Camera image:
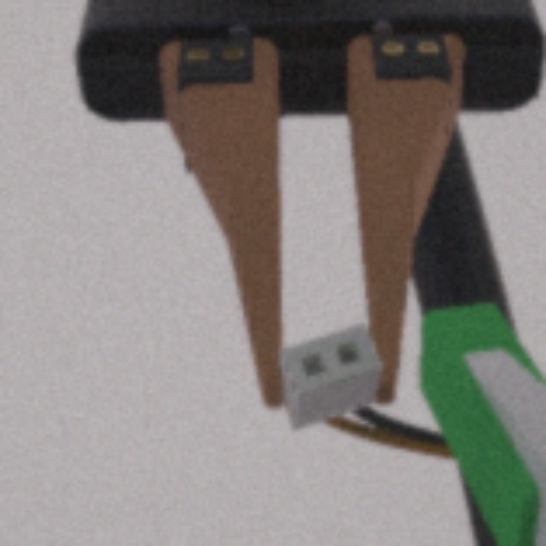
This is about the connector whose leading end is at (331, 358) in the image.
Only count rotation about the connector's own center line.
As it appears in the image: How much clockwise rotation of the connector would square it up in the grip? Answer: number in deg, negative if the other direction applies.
+18
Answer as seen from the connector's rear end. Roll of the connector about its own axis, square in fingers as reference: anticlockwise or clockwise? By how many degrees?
18° clockwise
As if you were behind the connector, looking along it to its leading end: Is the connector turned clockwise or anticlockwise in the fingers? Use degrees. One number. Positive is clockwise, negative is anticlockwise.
+18
